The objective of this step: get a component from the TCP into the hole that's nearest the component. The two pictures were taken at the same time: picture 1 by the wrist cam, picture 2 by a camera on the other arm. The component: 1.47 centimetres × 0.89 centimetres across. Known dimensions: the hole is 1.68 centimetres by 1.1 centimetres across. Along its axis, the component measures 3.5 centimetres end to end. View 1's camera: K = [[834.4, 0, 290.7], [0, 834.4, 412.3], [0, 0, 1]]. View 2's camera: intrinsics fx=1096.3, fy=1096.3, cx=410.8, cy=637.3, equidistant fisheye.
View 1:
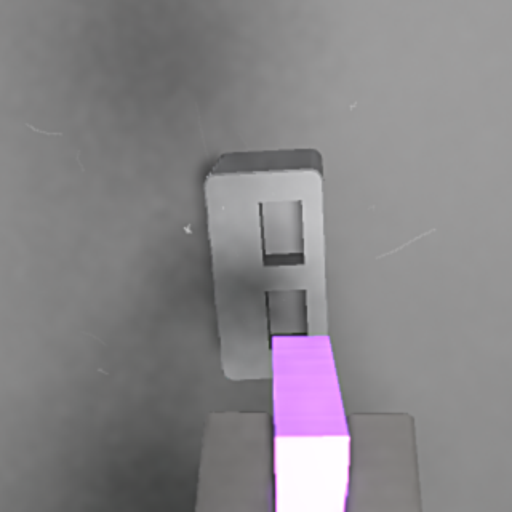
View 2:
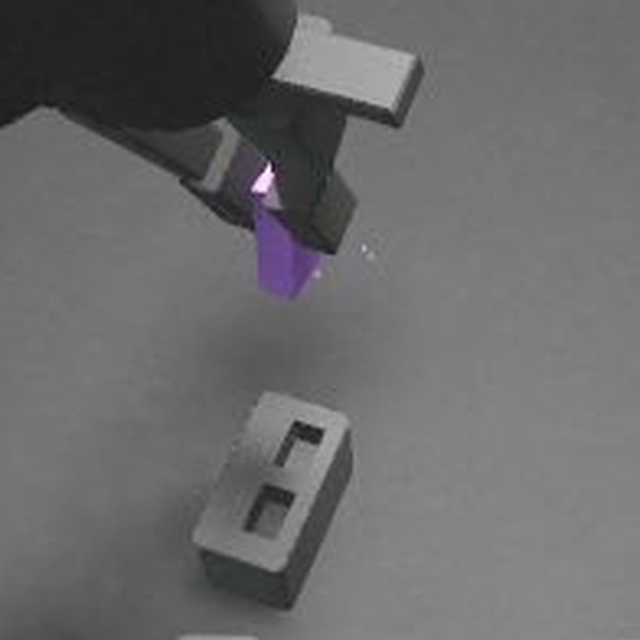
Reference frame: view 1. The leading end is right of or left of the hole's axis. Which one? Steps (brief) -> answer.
Leading end at [300, 377], hole at [282, 234]
Gap along the axis ≈ 88.7 mm
Pushed straight in, it lands at [305, 238]
Its miss has a component of 22.9 px right
Scale that way ≈ 3.87 px/mm
Offset = 22.9 / 3.87 = 5.9 mm
Answer: right
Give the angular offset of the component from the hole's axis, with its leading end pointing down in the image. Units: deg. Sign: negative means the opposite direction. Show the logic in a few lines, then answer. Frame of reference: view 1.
Leading end at [300, 377]
30 mm back along its center line: [309, 469]
If it were straight, that would be at [297, 470]
The difference has a component of 1.4 px up in the image
At about 6.59 px/mm, that's 1.4 / 6.59 = 0.2 mm
Its tail end leans asin(0.2 / 30) = 0° that way
Answer: 0
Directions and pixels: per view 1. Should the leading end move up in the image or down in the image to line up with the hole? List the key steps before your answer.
Leading end at [300, 377], hole at [282, 234]
Gap along the axis ≈ 88.7 mm
Pushed straight in, it lands at [305, 238]
Its miss has a component of 3.8 px down in the image
Scale that way ≈ 3.83 px/mm
Offset = 3.8 / 3.83 = 1.0 mm
Answer: up
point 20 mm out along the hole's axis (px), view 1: [279, 255]
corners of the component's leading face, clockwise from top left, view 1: [275, 338], [325, 337], [324, 415], [276, 416]
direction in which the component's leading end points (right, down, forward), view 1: [-0.03, -0.44, 0.90]
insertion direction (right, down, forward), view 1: [0.02, -0.45, 0.90]
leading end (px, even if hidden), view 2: [291, 272]
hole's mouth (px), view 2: [299, 446]
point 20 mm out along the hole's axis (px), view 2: [294, 412]
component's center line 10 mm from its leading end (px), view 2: [289, 246]
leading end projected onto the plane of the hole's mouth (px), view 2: [315, 456]
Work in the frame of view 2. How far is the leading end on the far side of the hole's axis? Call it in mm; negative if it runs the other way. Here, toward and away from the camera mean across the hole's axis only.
-4.0
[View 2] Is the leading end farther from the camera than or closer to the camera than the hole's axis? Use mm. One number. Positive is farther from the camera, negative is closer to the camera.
-4.0
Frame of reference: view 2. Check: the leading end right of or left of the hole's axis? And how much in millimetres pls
right, 4.4 mm
